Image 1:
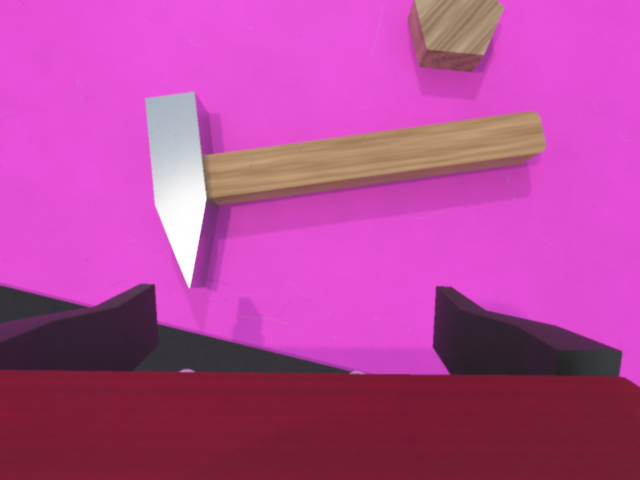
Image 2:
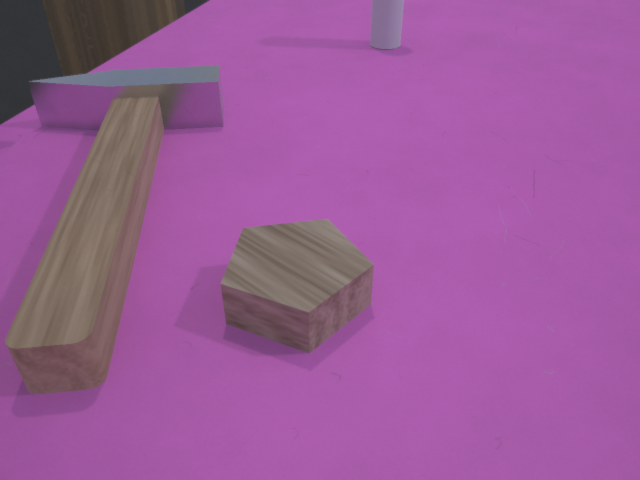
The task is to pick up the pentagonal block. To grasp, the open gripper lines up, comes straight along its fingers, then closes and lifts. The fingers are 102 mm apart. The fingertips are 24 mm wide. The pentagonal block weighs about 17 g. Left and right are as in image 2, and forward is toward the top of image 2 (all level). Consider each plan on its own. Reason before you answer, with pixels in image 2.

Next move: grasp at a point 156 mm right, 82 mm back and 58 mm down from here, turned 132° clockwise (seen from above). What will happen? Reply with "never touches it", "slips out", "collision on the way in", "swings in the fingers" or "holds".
Open fingertips: (202, 204) and (415, 333)
Their height above the table: 14 mm
Way in: clear.
The fingers overlap it by 7 mm from their tips.
Width at the pads: 46 mm
Once gripped, the pads press on it head-on.
Weight: about 17 g
Center of mass: (295, 278)
The pads can hold that.
Answer: holds

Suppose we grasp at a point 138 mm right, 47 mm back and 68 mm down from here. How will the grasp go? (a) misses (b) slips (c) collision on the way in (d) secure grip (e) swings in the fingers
Open fingertips: (236, 313) and (266, 164)
Their height above the table: 4 mm
Way in: a finger hits the pentagonal block at (220, 284).
Answer: c

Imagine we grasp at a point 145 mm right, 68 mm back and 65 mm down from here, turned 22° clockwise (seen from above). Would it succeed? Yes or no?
Open fingertips: (188, 342) and (321, 185)
Their height above the table: 7 mm
Way in: clear.
The fingers overlap it by 12 mm from their tips.
Width at the pads: 39 mm
Once gripped, the pads press on it about 20° from head-on.
Weight: about 17 g
Center of mass: (295, 278)
The pads can hold that.
Answer: Yes
